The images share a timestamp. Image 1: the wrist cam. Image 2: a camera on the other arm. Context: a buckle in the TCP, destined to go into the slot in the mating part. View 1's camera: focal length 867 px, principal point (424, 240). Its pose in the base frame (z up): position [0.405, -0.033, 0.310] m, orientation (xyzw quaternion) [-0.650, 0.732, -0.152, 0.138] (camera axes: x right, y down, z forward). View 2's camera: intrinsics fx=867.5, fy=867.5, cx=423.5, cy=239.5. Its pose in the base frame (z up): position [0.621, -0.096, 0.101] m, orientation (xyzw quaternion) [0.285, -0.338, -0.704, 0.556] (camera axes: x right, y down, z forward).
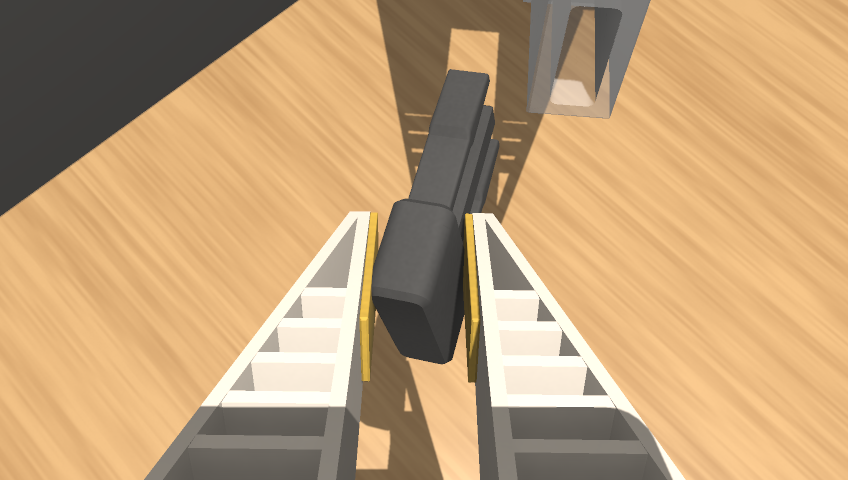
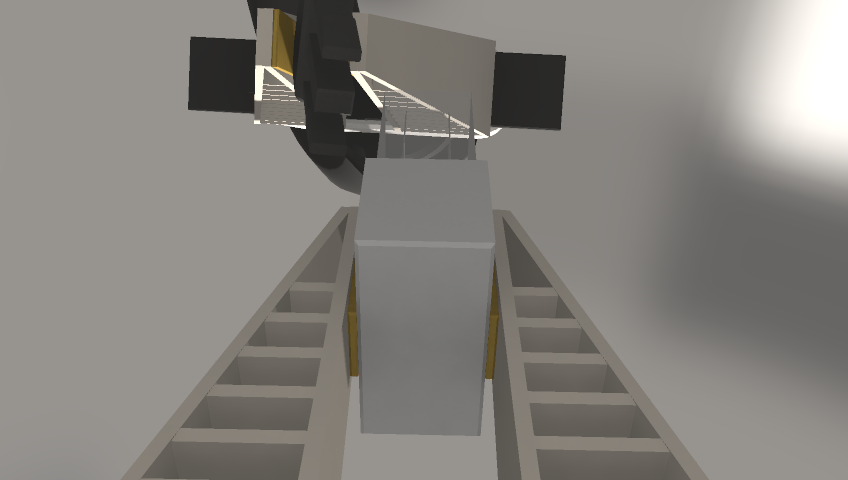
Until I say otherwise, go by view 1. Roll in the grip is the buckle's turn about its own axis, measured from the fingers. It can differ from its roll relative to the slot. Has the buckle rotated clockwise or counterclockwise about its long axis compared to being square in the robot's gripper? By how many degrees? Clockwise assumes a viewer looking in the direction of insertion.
Counterclockwise, 10°
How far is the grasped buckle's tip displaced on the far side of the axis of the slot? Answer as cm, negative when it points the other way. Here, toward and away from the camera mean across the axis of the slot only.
0.99
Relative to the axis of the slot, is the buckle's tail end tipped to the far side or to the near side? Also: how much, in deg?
Far side, 1°
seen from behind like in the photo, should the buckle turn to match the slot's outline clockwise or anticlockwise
clockwise
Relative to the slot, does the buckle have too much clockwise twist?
No.
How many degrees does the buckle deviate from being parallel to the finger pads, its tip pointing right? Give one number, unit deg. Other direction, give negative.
15
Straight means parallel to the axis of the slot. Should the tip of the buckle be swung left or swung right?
It should be swung left.
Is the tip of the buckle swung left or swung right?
It's swung right.
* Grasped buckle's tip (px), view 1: (475, 110)
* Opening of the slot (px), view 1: (583, 60)
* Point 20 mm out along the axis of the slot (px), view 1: (582, 162)
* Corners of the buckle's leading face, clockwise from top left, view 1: (448, 68), (488, 73), (499, 147), (463, 142)
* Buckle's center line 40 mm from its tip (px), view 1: (415, 316)
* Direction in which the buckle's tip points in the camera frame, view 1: [0.26, -0.87, 0.41]
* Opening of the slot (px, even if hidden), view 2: (426, 169)
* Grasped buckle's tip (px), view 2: (334, 103)
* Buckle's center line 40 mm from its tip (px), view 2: (320, 19)
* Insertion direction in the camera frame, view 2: [-0.01, 0.57, -0.82]
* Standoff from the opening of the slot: 0.36 cm
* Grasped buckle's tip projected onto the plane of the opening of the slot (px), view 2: (332, 111)
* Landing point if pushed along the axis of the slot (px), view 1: (476, 93)
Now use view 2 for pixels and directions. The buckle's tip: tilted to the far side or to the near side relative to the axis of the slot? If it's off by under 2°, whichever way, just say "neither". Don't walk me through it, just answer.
neither
